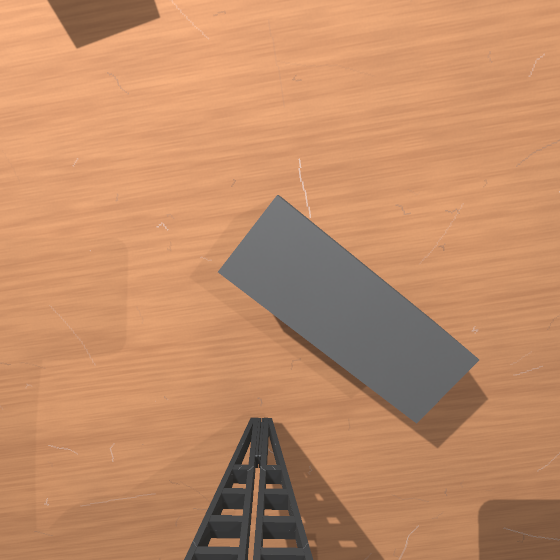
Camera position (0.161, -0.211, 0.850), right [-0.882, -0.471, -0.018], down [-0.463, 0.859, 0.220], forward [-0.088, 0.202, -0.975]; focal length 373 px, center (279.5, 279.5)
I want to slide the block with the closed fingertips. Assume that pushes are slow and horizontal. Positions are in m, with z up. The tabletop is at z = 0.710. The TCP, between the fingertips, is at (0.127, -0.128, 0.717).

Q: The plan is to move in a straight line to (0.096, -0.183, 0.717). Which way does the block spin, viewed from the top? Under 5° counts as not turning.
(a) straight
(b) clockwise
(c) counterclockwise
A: c

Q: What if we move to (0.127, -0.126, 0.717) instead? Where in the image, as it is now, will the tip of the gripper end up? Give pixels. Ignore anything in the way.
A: (259, 427)
